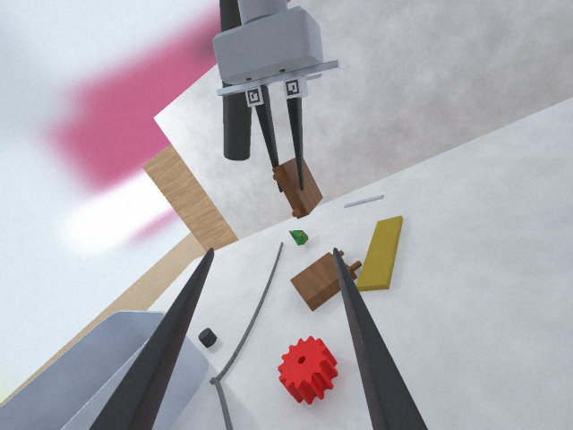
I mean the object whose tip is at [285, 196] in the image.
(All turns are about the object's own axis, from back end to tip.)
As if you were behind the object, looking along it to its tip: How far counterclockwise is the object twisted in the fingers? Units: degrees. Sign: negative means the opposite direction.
-20
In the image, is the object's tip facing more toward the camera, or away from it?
Toward
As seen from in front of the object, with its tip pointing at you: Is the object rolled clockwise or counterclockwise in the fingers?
Counterclockwise
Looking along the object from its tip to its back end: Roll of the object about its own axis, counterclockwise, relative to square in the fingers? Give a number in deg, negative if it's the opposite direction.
20
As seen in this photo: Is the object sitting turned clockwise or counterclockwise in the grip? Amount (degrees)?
Counterclockwise, 20°
